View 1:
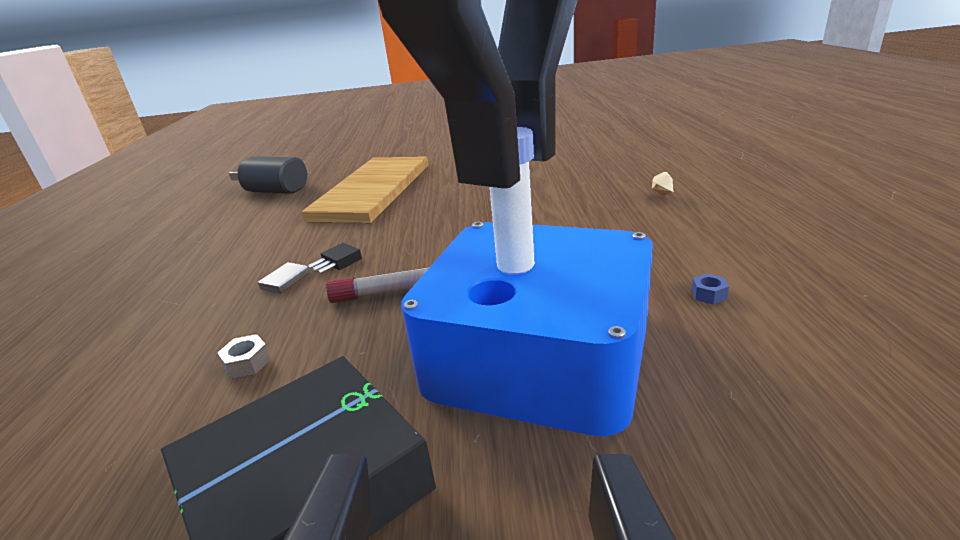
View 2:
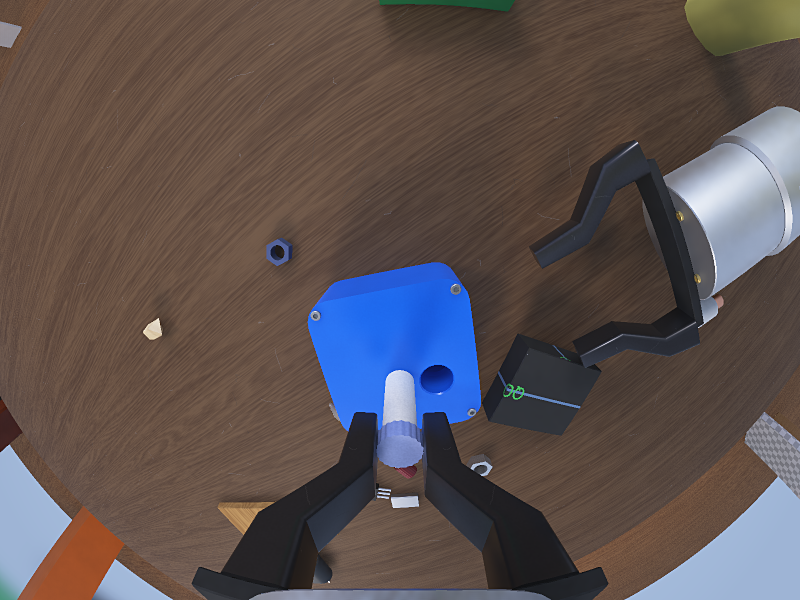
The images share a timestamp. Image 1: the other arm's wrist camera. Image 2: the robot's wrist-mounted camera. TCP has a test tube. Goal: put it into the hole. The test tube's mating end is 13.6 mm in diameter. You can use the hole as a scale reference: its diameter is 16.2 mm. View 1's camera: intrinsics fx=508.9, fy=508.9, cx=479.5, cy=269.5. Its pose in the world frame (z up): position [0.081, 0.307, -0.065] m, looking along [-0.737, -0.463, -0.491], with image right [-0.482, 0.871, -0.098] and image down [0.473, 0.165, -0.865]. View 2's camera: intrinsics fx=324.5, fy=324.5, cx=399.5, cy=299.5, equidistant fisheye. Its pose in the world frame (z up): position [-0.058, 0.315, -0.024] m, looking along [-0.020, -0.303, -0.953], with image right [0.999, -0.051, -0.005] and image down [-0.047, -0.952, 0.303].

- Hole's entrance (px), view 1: (491, 290)
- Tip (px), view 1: (515, 266)
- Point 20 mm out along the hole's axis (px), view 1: (486, 238)
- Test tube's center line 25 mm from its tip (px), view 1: (510, 202)
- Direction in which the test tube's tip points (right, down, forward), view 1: [0.10, 0.86, 0.50]
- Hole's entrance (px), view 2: (437, 380)
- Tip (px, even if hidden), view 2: (399, 381)
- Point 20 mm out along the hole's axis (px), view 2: (441, 404)
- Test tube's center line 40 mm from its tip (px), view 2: (399, 436)
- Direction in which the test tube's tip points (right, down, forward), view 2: [0.00, -0.30, 0.95]
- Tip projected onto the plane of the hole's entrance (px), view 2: (399, 381)
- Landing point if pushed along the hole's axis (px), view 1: (515, 266)
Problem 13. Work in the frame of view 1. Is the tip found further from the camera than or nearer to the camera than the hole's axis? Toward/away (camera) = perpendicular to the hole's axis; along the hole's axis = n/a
Further
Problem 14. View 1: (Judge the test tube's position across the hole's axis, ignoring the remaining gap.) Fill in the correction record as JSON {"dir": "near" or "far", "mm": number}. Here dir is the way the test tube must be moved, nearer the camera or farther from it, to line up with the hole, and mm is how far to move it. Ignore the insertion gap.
{"dir": "near", "mm": 15.4}
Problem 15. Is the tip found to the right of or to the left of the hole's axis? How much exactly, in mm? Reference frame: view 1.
Right, 9.2 mm
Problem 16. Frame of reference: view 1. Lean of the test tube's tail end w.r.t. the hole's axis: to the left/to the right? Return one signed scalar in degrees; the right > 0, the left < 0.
0
